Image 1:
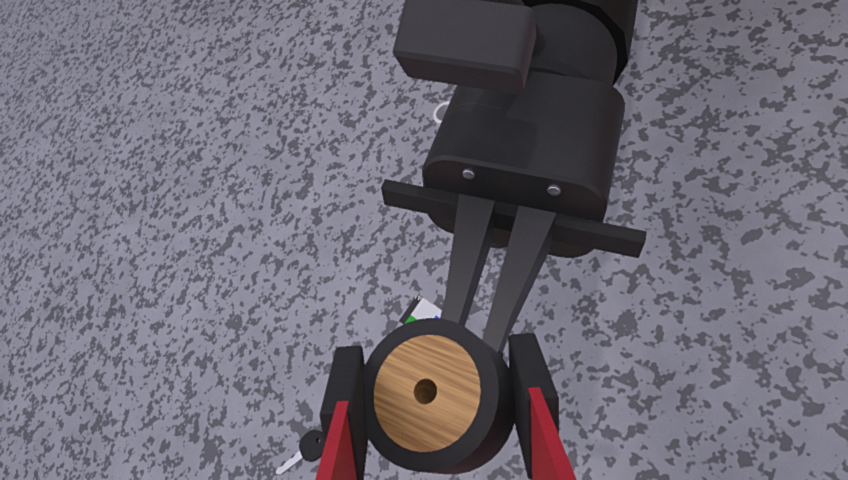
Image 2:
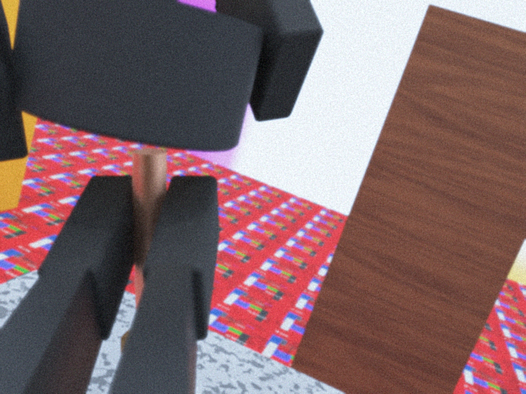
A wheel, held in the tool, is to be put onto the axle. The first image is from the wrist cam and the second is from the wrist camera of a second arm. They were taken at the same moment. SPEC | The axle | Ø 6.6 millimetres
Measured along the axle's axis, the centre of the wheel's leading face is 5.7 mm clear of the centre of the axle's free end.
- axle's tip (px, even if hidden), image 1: [441, 408]
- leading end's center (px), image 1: [451, 402]
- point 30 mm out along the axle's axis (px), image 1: [425, 396]
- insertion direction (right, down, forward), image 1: [0.18, 0.37, 0.91]
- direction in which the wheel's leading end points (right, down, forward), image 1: [0.37, 0.36, 0.85]
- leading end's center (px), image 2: [128, 122]
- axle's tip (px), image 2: [149, 151]
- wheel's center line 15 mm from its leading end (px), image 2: [143, 41]
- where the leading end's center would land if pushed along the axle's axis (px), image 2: [129, 153]
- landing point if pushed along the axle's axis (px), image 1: [453, 404]
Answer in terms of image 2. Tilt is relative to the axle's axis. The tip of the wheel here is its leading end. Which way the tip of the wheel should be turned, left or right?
It should be turned to the right.
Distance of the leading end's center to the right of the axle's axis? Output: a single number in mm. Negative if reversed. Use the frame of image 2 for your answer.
-4
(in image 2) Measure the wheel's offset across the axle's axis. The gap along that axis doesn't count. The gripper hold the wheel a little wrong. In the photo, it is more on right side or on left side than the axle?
Left side
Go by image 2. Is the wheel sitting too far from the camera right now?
No
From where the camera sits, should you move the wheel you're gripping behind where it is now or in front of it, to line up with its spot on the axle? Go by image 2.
Behind
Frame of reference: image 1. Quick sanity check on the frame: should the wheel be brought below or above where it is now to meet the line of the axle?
Below
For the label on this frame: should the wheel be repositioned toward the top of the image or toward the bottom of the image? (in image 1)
Bottom
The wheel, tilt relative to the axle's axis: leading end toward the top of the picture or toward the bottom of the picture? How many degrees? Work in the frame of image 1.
down, 1.1°
